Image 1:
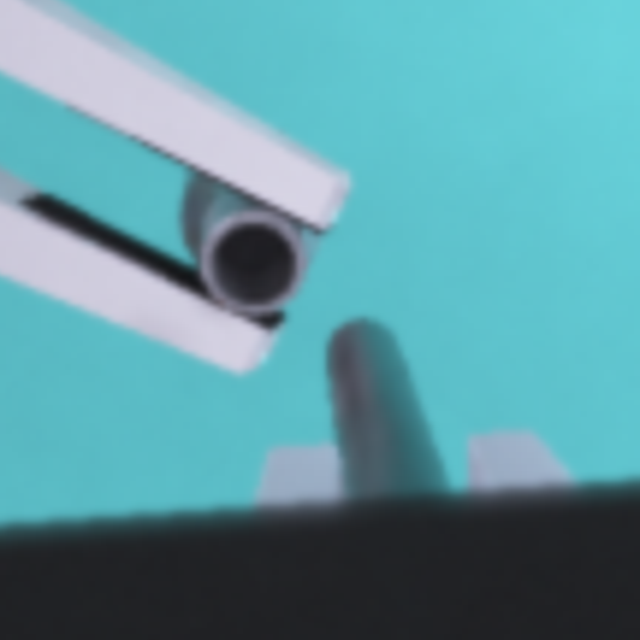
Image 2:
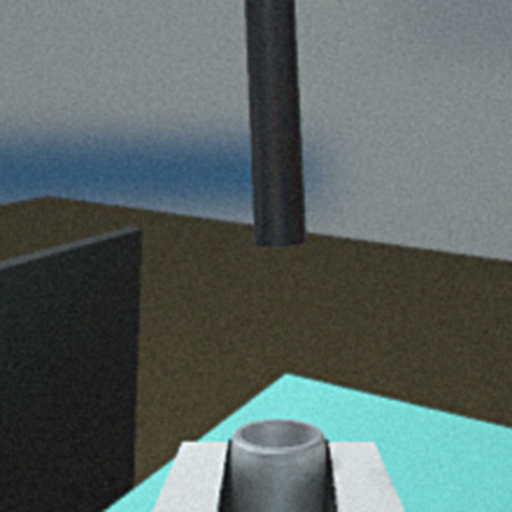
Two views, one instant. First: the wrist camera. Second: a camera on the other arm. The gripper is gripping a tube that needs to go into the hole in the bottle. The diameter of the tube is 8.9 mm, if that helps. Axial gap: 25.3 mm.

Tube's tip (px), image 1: x=363, y=355
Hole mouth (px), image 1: x=253, y=264
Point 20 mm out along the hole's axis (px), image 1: x=254, y=292
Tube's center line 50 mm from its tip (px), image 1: x=381, y=434
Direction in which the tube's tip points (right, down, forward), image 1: [-0.10, -0.21, 0.97]
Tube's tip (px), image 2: x=280, y=242
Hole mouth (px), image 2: x=278, y=433
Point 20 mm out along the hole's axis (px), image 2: x=278, y=288
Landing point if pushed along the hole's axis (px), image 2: x=280, y=402
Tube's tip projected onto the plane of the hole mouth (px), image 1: x=352, y=315
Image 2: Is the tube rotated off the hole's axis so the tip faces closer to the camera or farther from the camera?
Farther
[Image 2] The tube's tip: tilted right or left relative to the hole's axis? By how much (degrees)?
Right, 3 deg
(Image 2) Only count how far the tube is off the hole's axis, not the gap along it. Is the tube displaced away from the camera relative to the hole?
Yes
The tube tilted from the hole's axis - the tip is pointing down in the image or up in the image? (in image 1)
Down
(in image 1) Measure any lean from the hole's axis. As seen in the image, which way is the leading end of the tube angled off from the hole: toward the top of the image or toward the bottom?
bottom
